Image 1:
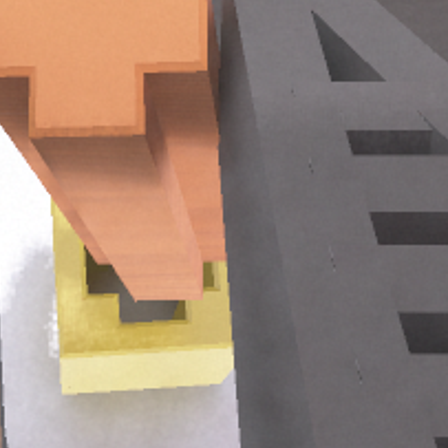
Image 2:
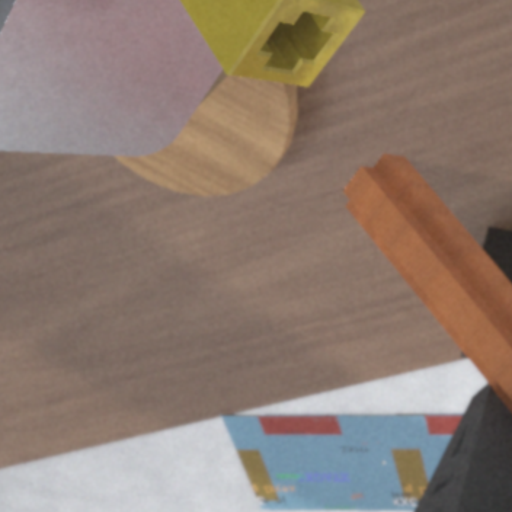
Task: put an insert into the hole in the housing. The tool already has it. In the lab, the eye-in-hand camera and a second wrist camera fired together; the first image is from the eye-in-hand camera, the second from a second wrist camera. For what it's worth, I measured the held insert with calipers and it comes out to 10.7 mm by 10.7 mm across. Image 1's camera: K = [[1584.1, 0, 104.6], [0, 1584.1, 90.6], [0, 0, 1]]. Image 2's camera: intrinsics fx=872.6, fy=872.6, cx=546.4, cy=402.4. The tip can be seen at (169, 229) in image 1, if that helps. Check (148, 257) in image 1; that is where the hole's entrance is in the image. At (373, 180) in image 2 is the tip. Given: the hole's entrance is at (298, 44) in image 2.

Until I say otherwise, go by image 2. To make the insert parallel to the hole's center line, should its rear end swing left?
Yes
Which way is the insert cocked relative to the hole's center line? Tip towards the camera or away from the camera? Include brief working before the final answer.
If it were straight, the insert would be seen about 65° from end-on
It's seen about 61° from end-on
Its rear end leans 65 - 61 = 4° towards the camera, so its tip points away from the camera
So: Away
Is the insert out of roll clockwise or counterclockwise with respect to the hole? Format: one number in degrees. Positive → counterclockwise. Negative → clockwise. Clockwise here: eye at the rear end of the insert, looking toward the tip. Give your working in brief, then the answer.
Across its tip, its midline runs from (355, 205) to (393, 153)
Matched to the hole, that would run from (356, 205) to (391, 153)
So it's rolled about 4° clockwise
So: -4
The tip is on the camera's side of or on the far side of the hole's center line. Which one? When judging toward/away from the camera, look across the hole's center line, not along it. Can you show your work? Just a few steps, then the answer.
Tip at (373, 180), hole at (298, 44)
Gap along the axis ≈ 27.1 mm
Pushed straight in, it lands at (284, 41)
Its miss has a component of 9.8 px towards the camera
Scale that way ≈ 3.93 px/mm
Offset = 9.8 / 3.93 = 2.5 mm
So: Camera's side
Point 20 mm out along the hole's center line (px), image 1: (160, 211)
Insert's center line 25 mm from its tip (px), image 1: (139, 153)
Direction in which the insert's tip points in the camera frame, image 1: [0.11, 0.27, 0.96]
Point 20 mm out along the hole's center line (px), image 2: (363, 144)
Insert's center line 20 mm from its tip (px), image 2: (452, 275)
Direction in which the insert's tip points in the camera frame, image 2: [-0.62, -0.76, 0.19]
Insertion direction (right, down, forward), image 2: [-0.54, -0.83, 0.12]
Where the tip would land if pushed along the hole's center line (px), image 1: (151, 289)
